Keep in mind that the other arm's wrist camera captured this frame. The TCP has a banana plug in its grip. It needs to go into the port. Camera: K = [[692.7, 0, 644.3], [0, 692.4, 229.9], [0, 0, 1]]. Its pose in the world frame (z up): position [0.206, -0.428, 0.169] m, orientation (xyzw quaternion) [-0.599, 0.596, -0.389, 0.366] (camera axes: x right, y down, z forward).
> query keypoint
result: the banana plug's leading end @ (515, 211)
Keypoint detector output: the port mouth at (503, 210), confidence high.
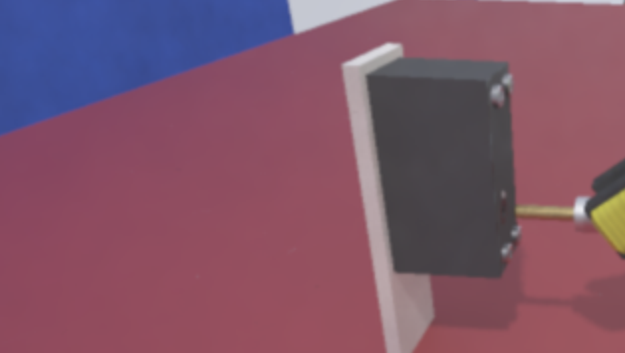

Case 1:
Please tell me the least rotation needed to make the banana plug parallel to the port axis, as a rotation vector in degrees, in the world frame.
[0, 0, 0]
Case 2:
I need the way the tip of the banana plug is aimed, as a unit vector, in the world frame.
[0.08, 1.00, 0.00]
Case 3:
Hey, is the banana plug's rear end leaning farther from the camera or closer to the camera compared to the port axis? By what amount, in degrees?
Unclear from this view: somewhere between 16 degrees closer and 12 degrees farther. A closer look or another angle would help.
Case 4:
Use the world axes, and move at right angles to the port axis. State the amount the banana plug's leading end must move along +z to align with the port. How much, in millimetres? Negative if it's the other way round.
0.0
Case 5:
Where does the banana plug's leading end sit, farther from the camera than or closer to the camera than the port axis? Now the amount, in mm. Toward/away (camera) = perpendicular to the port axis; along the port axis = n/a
Unclear from this view: somewhere between 6.0 mm closer and 4.0 mm farther. A closer look or another angle would help.
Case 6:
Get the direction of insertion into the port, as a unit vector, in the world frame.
[0.08, 1.00, 0.00]
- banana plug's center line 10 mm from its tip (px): (549, 213)
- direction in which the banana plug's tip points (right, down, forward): [-1.00, -0.05, 0.04]
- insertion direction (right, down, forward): [-1.00, -0.05, 0.04]
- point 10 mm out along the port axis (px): (537, 212)
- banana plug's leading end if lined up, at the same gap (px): (515, 211)
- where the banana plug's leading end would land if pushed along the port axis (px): (503, 210)
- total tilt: 0 degrees
